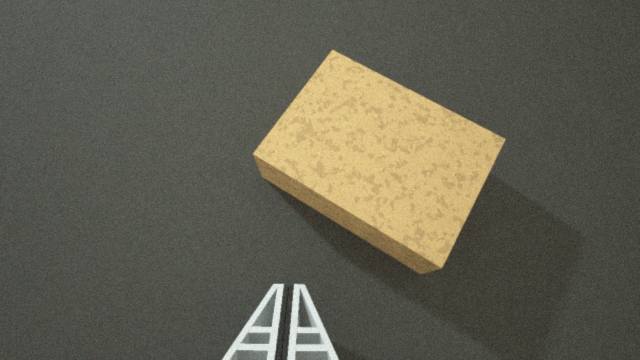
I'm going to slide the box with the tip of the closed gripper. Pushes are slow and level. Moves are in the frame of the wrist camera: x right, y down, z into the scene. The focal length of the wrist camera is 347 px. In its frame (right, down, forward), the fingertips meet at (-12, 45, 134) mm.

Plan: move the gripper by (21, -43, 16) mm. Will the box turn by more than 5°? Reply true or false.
true
